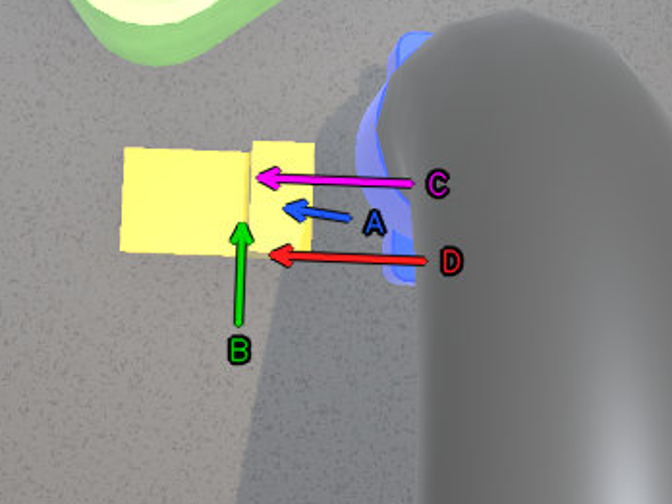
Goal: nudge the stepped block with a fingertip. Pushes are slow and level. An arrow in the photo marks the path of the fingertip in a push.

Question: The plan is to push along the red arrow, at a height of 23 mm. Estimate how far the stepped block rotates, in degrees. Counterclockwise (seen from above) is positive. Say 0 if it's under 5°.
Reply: -16

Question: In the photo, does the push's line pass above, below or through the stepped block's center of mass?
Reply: Below it

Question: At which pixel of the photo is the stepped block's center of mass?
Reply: (244, 202)

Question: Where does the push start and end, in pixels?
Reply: From (423, 261) to (273, 255)
